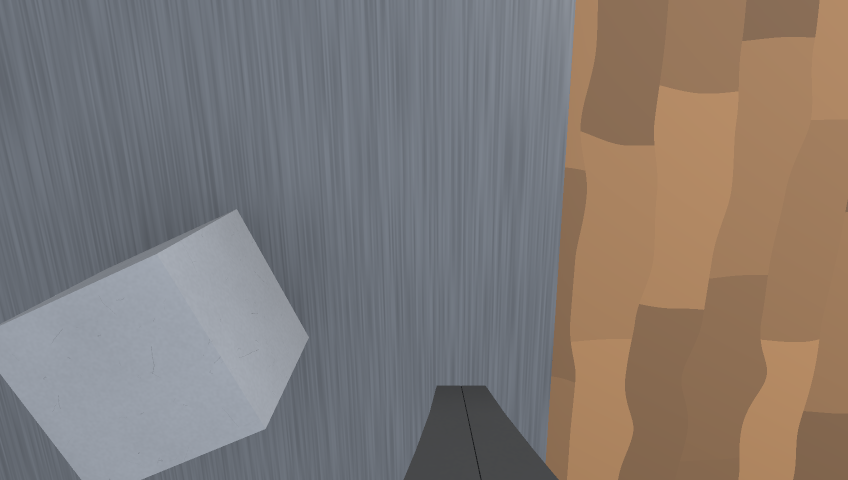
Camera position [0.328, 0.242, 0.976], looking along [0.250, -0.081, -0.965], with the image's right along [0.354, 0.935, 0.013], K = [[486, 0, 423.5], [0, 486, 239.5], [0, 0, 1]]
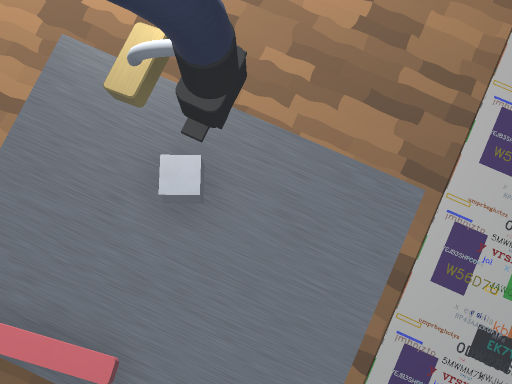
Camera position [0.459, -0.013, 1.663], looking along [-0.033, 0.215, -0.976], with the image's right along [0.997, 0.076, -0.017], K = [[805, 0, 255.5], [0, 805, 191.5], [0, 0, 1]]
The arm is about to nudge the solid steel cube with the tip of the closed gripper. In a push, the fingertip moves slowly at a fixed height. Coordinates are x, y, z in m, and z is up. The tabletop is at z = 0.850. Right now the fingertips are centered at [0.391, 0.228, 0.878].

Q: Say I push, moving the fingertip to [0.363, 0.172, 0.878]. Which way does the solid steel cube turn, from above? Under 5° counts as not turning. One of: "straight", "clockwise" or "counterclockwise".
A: clockwise

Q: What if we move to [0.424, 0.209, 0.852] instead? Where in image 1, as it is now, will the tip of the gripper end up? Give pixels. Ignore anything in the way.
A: [428, 456]

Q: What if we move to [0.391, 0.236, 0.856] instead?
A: [478, 342]

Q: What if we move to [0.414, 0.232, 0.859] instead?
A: [493, 418]

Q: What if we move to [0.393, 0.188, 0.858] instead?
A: [321, 406]

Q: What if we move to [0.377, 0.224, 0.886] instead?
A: [420, 367]
